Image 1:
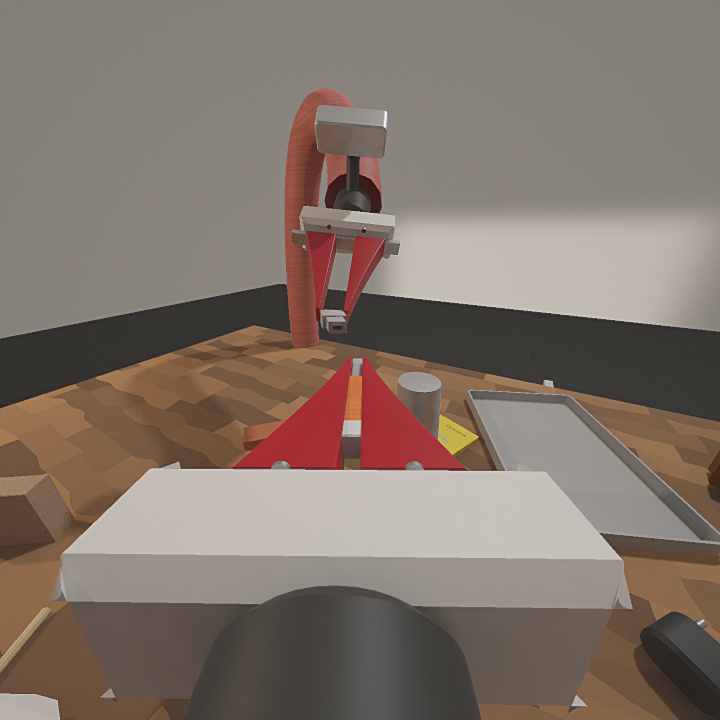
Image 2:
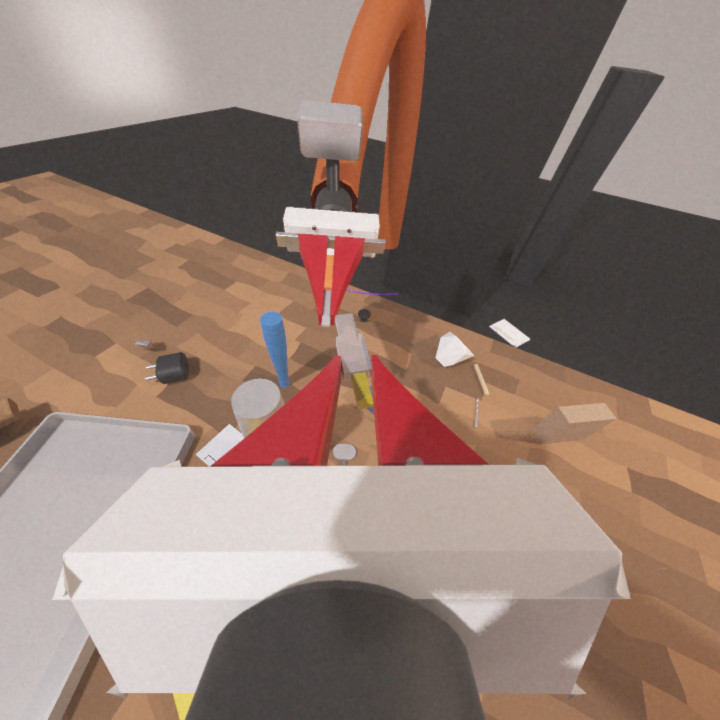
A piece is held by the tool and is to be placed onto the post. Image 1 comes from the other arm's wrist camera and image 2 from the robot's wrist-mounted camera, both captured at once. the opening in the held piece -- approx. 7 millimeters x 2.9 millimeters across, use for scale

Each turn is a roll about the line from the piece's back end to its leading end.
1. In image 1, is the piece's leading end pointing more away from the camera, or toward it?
toward
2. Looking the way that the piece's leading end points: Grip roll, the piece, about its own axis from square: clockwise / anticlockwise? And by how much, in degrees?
clockwise, 5°
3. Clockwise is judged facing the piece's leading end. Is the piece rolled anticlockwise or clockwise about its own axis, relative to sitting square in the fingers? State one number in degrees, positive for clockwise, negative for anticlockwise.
-5
